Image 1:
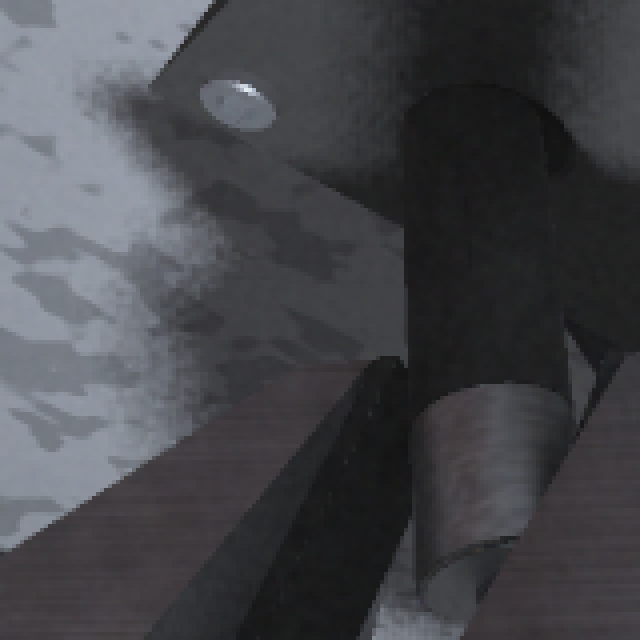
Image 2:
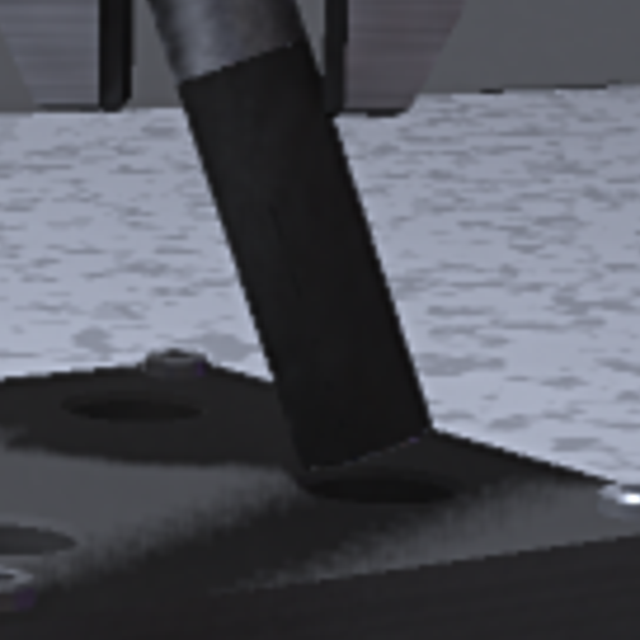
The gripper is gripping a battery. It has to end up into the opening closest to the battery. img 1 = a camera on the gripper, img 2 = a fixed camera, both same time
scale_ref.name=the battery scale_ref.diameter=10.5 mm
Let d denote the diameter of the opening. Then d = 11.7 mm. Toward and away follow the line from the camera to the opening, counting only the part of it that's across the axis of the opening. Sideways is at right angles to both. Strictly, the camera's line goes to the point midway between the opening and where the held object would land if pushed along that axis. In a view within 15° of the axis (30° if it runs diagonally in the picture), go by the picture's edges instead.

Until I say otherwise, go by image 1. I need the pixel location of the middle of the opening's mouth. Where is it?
(497,138)
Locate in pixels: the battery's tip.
(472,128)
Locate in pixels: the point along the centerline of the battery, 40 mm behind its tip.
(502,533)
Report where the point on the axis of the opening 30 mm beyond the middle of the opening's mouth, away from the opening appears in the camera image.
(358,417)
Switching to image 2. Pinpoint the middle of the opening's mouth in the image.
(380,484)
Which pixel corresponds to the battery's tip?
(368,450)
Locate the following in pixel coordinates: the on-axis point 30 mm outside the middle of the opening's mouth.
(398,98)
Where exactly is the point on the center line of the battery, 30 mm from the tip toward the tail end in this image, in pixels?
(246,75)
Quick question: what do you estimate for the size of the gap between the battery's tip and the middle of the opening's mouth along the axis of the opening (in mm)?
4 mm
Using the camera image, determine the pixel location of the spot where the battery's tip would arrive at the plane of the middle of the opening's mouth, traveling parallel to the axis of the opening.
(366,497)
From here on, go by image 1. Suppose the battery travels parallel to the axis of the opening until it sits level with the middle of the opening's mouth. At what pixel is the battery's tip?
(487,98)
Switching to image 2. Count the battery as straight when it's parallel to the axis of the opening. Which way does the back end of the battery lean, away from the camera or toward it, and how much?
Away from the camera, 5 degrees.
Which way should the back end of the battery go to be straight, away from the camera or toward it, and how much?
Toward the camera, 5 degrees.
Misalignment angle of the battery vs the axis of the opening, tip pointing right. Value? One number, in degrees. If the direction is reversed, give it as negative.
20
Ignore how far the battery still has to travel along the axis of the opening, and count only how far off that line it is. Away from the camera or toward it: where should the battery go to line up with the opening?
Away from it
